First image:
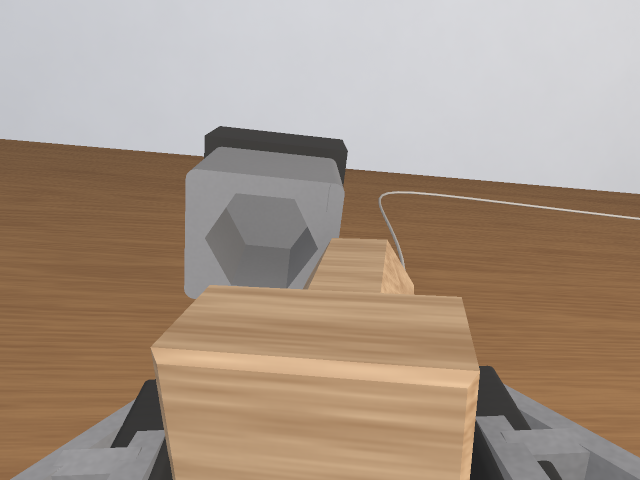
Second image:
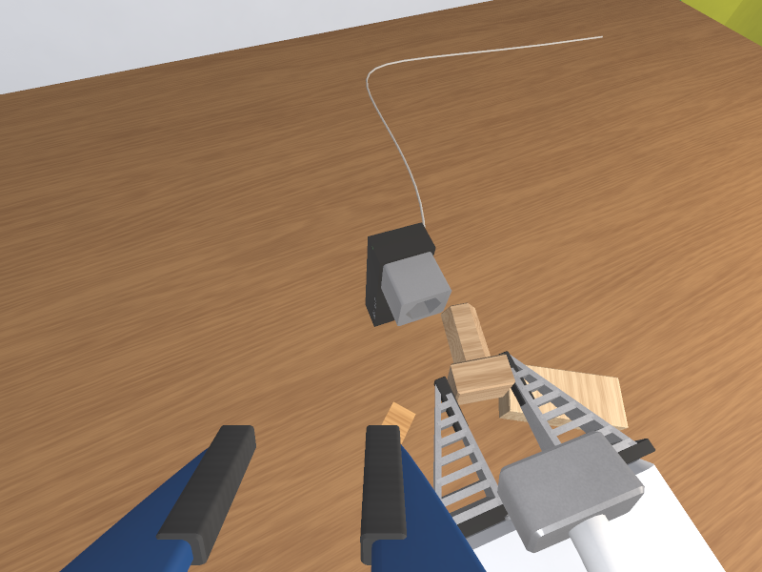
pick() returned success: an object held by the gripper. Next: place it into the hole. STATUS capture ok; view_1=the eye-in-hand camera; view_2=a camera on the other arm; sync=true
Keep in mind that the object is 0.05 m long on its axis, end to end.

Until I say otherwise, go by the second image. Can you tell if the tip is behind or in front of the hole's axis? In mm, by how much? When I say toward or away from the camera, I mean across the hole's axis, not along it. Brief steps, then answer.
The second image: tip at (457, 310), hole at (423, 308)
The first image: tip at (359, 280), hole at (261, 243)
Let g be the gap along the axis, d the offset away from the second image's camera, and s the offset to the right in the second image
s ≈ 16.9 mm
In the second image it looks 9.2 mm out along the axis: 0.93 g + 0.37 d - 0.02 s = 9.2
In the first image it looks 2.1 mm out along the axis: 0.36 g + 0.79 d - 0.5 s = 2.1
Solving: g = 6.0 mm, d = 10.6 mm
Answer: Behind, 10.6 mm

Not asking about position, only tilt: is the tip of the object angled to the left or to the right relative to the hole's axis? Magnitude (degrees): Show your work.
Tip at (457, 310)
50 mm back along its center line: (482, 395)
If it were straight, that would be at (500, 390)
The difference has a component of 17.8 px to the left
At about 1.94 px/mm, that's 17.8 / 1.94 = 9.2 mm
Its rear end leans asin(9.2 / 50) = 11° that way, so its tip points to the right
Answer: Right, 11°

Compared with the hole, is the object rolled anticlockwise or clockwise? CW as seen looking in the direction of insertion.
Anticlockwise

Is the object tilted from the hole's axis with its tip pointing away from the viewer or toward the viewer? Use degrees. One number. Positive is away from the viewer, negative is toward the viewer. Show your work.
If it were straight, the object would be seen about 70° from end-on
It's seen about 66° from end-on
Its rear end leans 70 - 66 = 4° toward the viewer, so its tip points away from the viewer
Answer: 4
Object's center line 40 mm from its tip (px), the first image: (326, 423)
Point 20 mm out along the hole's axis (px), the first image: (249, 287)
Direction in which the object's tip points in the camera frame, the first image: [0.17, -0.32, 0.93]
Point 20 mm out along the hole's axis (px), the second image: (438, 339)
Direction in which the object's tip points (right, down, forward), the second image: [-0.16, -0.85, 0.50]
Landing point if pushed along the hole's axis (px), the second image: (453, 301)
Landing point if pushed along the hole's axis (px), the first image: (356, 268)

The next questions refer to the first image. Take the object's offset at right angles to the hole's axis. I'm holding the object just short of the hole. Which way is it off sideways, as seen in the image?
Right.

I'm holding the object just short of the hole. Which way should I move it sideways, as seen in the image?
Left.
